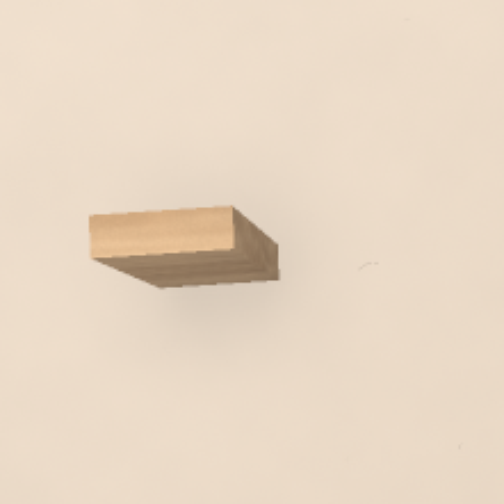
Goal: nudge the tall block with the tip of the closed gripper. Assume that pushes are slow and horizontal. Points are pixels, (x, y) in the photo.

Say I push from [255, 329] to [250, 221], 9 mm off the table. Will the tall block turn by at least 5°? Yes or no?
Yes

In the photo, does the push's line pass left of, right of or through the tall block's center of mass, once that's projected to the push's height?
Right of it

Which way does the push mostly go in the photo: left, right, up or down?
up
